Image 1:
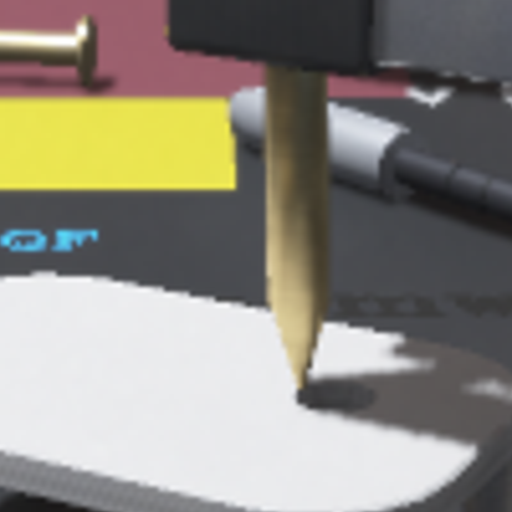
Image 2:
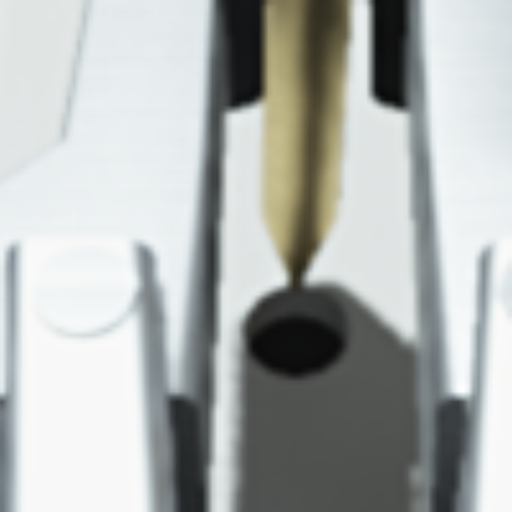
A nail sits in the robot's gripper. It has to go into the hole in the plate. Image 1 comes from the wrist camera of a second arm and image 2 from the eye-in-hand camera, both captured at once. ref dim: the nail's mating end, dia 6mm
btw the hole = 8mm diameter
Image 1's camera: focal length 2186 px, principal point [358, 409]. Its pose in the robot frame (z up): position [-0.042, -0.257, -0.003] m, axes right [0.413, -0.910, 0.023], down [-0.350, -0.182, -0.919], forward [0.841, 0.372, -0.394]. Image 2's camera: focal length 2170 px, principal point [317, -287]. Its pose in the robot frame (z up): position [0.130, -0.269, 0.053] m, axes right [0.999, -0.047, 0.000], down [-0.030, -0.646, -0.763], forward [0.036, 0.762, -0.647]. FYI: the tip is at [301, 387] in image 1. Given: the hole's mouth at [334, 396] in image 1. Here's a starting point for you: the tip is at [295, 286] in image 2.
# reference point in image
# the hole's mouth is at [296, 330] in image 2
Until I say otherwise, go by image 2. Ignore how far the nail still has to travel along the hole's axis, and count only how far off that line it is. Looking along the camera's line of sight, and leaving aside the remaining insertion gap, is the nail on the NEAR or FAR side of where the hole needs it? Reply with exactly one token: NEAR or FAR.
FAR
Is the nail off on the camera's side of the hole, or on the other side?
the other side
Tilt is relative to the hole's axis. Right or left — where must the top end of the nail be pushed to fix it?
It must be pushed to the left.
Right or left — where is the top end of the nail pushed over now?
It is pushed over to the right.
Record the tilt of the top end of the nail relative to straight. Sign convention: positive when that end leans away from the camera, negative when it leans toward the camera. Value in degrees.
3°
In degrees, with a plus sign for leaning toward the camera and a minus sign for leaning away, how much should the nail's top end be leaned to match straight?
+3°
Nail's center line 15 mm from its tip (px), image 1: [298, 236]
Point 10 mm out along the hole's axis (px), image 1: [336, 297]
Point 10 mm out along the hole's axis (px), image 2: [295, 247]
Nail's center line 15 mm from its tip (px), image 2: [302, 150]
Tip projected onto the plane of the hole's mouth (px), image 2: [295, 287]
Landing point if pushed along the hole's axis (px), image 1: [301, 389]
